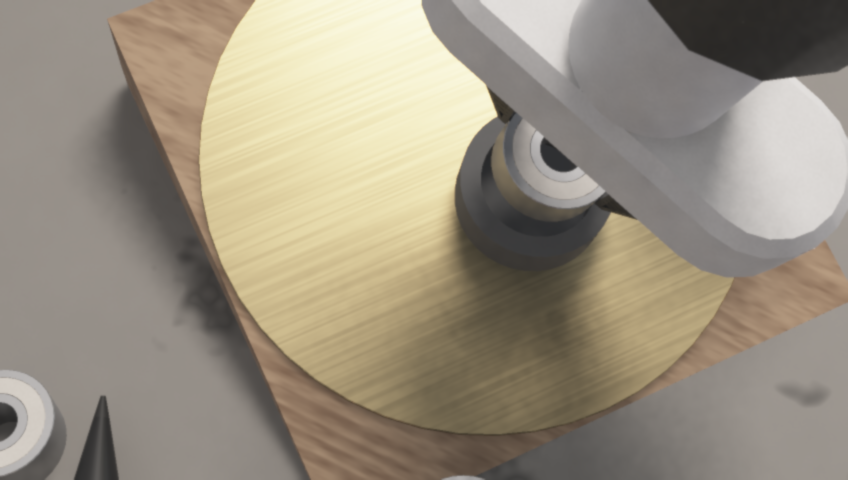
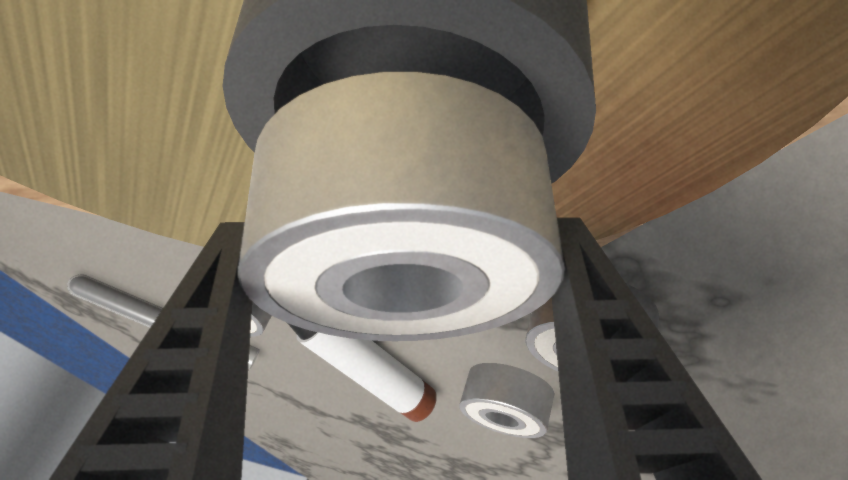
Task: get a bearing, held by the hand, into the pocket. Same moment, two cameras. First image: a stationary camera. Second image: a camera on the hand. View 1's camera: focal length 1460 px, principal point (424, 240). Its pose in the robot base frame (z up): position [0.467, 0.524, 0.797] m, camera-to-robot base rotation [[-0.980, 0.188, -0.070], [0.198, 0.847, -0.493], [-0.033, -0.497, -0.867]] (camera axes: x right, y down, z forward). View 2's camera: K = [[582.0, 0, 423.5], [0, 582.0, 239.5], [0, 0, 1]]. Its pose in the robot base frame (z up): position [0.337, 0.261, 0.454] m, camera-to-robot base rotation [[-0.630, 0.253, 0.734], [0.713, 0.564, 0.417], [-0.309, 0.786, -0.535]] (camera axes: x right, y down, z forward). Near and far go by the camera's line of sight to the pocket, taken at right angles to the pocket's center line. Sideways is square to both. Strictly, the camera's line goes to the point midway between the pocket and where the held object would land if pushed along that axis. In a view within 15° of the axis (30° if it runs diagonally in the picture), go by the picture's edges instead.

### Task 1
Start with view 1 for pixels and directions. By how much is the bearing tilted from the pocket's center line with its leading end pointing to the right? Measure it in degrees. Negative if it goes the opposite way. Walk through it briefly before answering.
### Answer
Leading end at (548, 164)
10 mm back along its center line: (556, 156)
If it were straight, that would be at (554, 154)
The difference has a component of 3.1 px to the right
At about 3.24 px/mm, that's 3.1 / 3.24 = 1.0 mm
Its rear end leans asin(1.0 / 10) = 6° that way, so its leading end points to the left
Answer: -6
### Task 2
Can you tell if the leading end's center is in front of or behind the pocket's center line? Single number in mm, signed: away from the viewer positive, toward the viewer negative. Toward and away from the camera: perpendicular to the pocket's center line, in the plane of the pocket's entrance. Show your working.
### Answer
View 1: leading end at (548, 164), pocket at (538, 180)
View 2: leading end at (401, 175), pocket at (408, 129)
Let g be the gap along the axis, d the offset away from view 1's camera, and s the offset to the right in view 1
s ≈ 0.5 mm
In view 1 it looks 5.8 mm out along the axis: 0.34 g + 0.94 d = 5.8
In view 2 it looks 6.0 mm out along the axis: 0.79 g - 0.59 d - 0.17 s = 6.0
Solving: g = 9.7 mm, d = 2.7 mm
Answer: +2.7
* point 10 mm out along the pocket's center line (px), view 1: (543, 170)
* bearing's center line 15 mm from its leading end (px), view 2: (403, 281)
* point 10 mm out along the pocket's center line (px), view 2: (402, 189)
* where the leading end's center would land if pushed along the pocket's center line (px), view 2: (407, 116)
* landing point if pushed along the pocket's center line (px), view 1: (543, 174)
